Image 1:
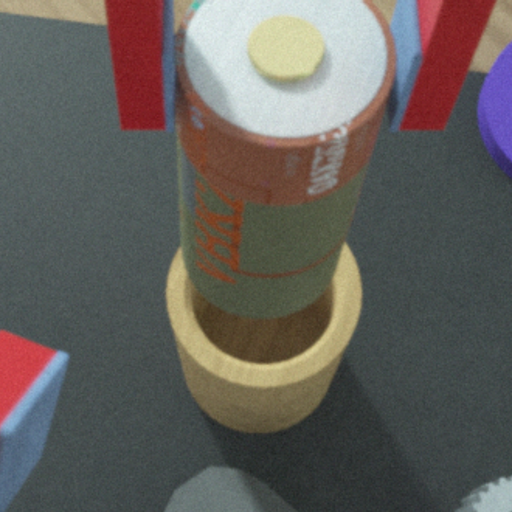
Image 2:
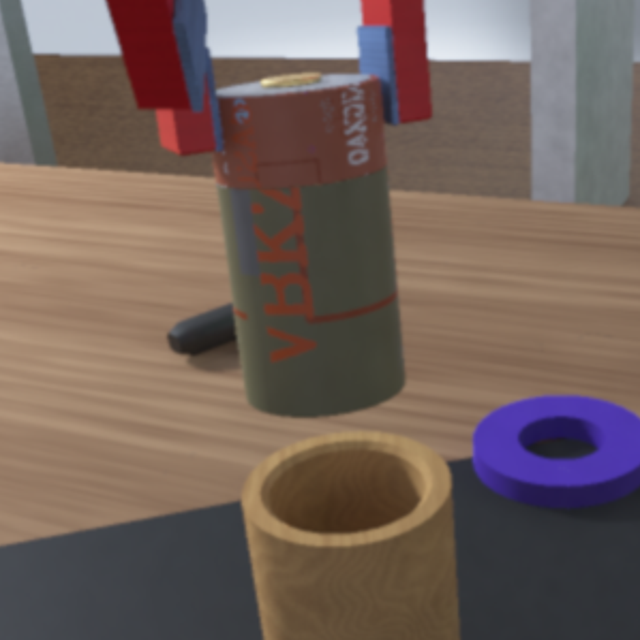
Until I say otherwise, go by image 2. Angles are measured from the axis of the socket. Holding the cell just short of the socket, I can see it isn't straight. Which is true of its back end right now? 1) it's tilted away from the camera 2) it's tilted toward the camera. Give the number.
1

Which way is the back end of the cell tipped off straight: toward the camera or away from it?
The back end is tipped away from the camera.

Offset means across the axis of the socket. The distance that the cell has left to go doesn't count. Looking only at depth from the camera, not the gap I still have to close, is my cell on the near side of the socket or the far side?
It's on the far side.

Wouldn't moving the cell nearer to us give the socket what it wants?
Yes

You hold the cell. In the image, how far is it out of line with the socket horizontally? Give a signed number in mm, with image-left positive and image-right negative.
+2.0 mm

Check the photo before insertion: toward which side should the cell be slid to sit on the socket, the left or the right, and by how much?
The right, 2.0 mm

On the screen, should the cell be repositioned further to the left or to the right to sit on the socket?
It should be repositioned further to the right.
